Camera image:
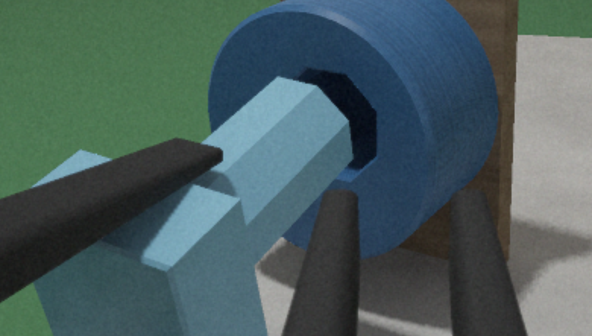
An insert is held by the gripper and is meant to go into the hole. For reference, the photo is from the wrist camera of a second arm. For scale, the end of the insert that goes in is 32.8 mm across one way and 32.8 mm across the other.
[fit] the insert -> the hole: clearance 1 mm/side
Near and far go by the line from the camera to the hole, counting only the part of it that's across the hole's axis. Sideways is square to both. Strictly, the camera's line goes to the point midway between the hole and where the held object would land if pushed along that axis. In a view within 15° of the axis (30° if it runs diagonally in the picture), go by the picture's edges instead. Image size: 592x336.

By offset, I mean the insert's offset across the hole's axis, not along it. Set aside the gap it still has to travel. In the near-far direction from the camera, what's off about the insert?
It's too near the camera.

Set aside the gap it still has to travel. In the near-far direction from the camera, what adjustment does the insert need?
Move it farther from the camera.

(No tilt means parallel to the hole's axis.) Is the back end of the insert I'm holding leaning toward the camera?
No.

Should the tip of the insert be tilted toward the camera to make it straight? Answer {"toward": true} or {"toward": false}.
{"toward": false}

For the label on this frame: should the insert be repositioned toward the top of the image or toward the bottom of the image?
Bottom

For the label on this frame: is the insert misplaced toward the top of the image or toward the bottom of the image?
Top

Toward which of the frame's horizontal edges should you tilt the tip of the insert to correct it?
Toward the bottom edge

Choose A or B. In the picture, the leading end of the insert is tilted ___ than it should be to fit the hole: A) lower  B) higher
B

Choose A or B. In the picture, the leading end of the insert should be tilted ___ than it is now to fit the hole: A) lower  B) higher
A
